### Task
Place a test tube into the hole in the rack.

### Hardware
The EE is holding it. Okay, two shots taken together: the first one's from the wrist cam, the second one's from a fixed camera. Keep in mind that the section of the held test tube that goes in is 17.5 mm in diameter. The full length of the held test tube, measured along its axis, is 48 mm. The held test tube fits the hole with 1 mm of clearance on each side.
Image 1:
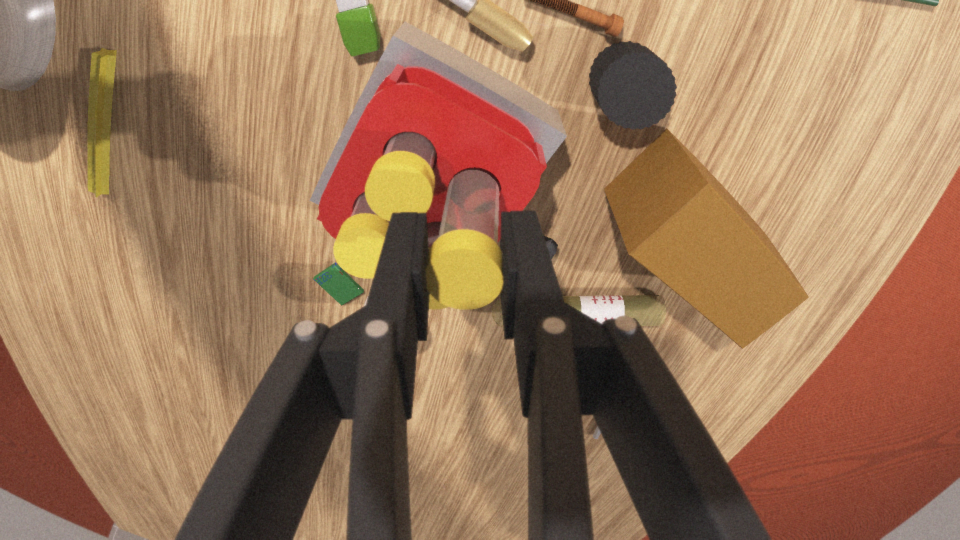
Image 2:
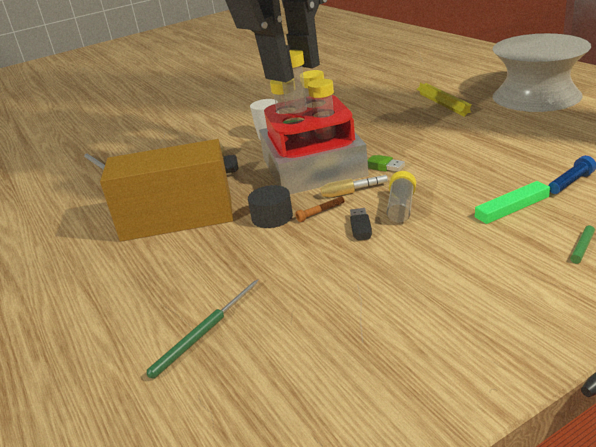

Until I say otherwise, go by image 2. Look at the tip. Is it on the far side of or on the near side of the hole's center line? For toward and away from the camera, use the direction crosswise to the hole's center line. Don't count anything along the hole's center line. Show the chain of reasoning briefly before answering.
Image 2: tip at (296, 110), hole at (293, 119)
Image 1: tip at (473, 191), hole at (474, 191)
Let g be the gap along the axis, d the offset away from image 2's camera, and s the offset to the right in image 2
s ≈ 3.5 mm
In image 2 it looks 7.0 mm out along the axis: 0.93 g + 0.37 d = 7.0
In image 1 it looks -0.3 mm across the axis (right is positive): -0.65 d - 0.76 s = -0.3
Solving: g = 9.0 mm, d = -3.6 mm
Answer: Near side
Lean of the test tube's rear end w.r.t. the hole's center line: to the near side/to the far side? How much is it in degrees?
Far side, 2 degrees
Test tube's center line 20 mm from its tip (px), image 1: (469, 223)
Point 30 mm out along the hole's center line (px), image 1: (472, 237)
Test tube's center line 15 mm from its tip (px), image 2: (294, 93)
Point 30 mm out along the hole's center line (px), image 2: (288, 85)
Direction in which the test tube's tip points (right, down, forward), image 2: [0.11, 0.87, 0.49]
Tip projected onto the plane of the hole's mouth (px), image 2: (297, 120)
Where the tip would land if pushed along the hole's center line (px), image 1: (474, 178)
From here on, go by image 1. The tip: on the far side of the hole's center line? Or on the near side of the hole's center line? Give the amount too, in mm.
Near side, 5.1 mm
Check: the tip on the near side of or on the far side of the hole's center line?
Near side
